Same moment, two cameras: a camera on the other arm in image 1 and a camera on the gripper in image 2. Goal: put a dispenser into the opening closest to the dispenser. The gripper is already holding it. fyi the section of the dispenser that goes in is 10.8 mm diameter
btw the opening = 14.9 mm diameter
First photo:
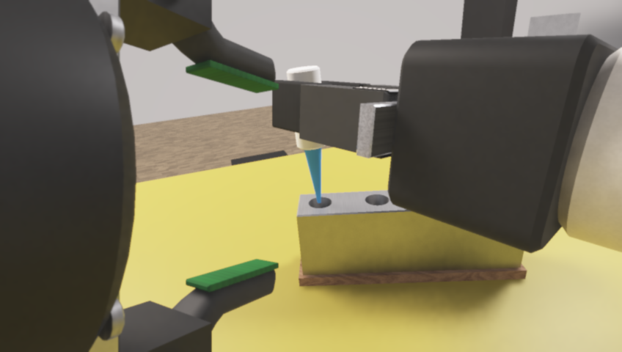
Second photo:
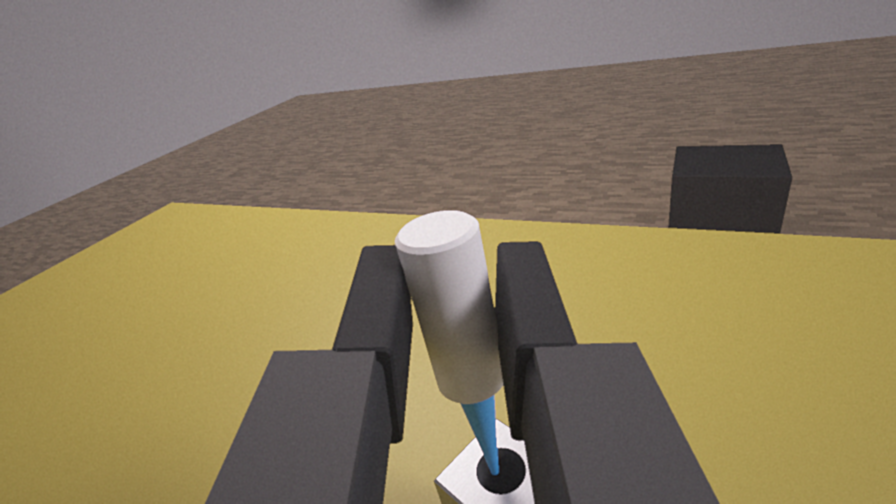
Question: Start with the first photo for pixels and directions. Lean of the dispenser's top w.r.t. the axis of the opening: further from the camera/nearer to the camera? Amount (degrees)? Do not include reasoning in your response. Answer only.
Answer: 1 degree further
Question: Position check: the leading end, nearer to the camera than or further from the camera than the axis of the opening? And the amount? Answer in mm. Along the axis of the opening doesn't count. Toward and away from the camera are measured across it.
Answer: 1.9 mm nearer
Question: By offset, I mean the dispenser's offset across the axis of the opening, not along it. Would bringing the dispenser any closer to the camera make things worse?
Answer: Yes
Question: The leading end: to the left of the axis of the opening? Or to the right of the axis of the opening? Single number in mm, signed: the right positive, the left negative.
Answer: -0.6
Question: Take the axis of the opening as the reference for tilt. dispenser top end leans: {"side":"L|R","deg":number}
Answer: {"side":"L","deg":2}
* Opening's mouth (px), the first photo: (320, 202)
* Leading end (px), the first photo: (319, 202)
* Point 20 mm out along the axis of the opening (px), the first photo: (318, 173)
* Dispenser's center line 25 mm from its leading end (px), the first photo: (314, 165)
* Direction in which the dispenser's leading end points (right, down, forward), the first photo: [0.12, 0.92, 0.38]
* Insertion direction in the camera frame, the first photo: [0.08, 0.91, 0.40]
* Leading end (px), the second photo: (494, 471)
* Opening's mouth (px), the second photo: (500, 469)
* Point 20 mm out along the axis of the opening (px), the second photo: (491, 426)
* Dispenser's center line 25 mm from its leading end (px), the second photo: (480, 412)
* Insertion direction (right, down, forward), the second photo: [0.19, 0.84, 0.52]
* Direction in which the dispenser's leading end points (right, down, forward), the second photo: [0.20, 0.86, 0.48]
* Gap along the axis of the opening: 1.2 mm
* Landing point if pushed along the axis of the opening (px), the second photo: (495, 473)
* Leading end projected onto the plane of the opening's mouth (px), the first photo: (319, 204)
